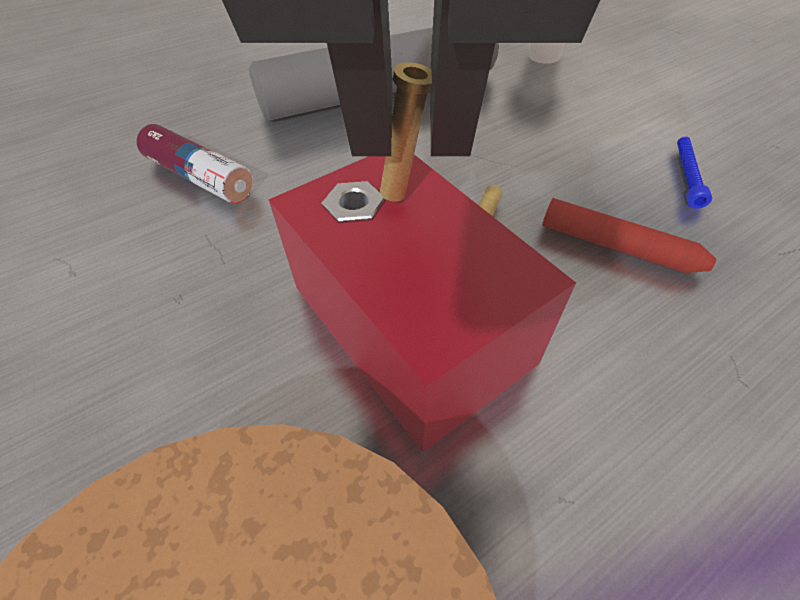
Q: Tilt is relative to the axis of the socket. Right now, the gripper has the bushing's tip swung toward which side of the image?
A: Left
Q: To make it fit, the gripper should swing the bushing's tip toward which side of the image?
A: Right
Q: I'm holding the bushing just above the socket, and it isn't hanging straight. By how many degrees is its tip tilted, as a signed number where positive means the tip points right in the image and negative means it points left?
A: -10°
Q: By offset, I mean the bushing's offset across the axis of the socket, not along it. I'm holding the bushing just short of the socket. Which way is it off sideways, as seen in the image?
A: Right.
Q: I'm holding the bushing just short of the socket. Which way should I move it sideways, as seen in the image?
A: Left.
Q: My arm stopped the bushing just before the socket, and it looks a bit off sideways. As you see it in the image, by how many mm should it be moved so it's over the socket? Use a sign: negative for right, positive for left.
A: +10.1 mm
